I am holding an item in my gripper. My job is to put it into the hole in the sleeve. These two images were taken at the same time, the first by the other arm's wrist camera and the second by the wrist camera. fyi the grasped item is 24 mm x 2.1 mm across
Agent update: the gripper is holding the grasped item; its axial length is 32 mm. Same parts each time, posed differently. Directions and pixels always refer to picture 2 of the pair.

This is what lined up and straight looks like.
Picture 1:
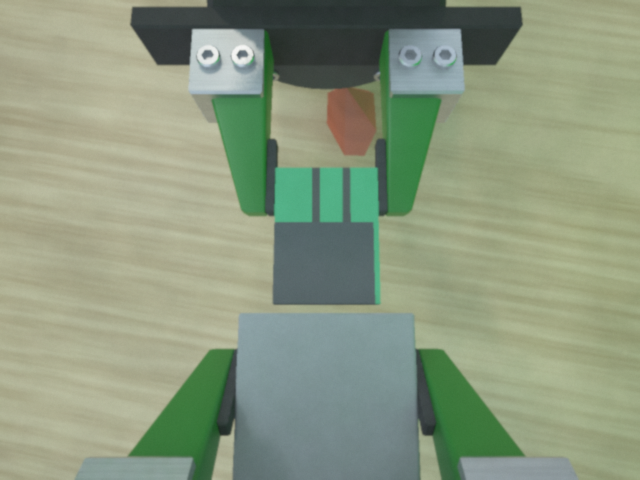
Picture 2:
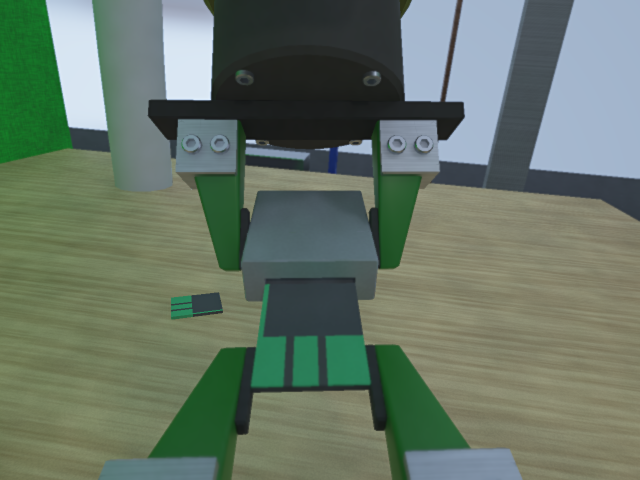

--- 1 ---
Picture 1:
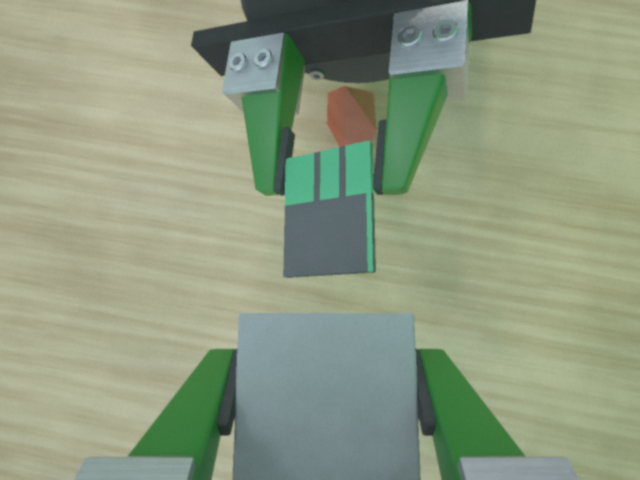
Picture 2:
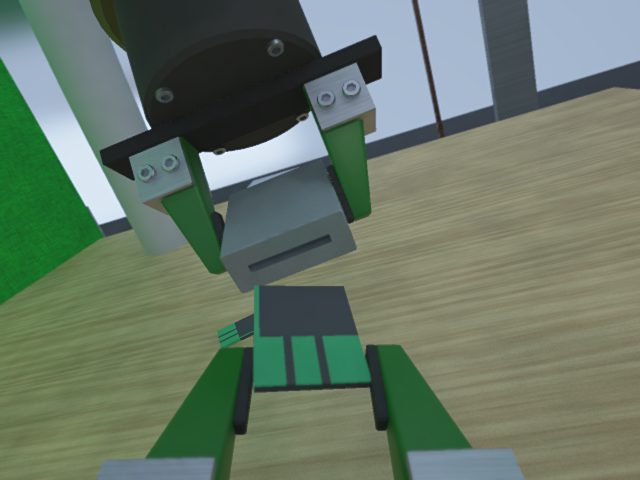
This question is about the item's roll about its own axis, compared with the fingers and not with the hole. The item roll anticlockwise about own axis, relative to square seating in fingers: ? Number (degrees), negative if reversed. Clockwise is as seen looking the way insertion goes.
-6
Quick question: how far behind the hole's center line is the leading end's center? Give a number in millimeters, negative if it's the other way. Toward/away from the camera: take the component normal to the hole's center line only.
6
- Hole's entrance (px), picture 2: (289, 253)
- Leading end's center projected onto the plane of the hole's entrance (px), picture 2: (296, 269)
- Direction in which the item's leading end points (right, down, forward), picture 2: [-0.15, -0.53, 0.84]
